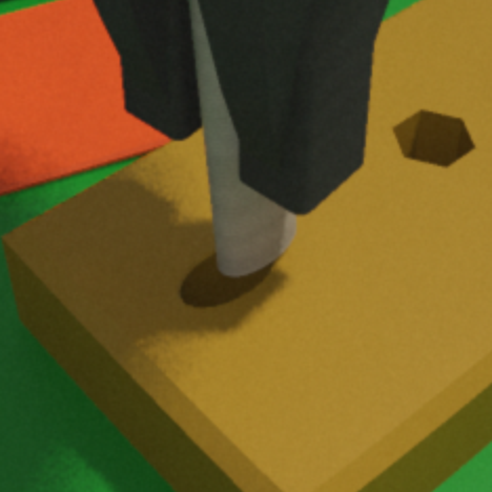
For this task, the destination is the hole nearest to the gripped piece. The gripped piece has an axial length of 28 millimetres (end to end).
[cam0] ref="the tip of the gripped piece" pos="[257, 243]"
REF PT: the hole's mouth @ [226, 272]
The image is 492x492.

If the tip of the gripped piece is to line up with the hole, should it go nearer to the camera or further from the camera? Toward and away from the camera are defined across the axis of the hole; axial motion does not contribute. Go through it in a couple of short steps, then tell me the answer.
Tip at [257, 243], hole at [226, 272]
Gap along the axis ≈ 1.3 mm
Pushed straight in, it lands at [257, 253]
Its miss has a component of 19.2 px further from the camera
Scale that way ≈ 8.68 px/mm
Offset = 19.2 / 8.68 = 2.2 mm
Final answer: nearer
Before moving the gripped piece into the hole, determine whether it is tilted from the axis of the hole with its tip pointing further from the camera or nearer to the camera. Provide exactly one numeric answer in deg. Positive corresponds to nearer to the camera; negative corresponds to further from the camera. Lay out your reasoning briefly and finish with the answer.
Tip at [257, 243]
10 mm back along its center line: [251, 156]
If it were straight, that would be at [258, 161]
The difference has a component of 5.2 px further from the camera
At about 8.59 px/mm, that's 5.2 / 8.59 = 0.6 mm
Its top leans asin(0.6 / 10) = 3° that way, so its tip points nearer to the camera
Final answer: +3
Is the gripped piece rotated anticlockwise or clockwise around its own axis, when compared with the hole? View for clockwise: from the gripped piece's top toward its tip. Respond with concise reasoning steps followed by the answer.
Across its tip, its midline runs from [236, 232] to [279, 255]
Matched to the hole, that would run from [239, 229] to [275, 258]
So it's rolled about 9° anticlockwise
Final answer: anticlockwise
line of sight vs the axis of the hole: 40 deg
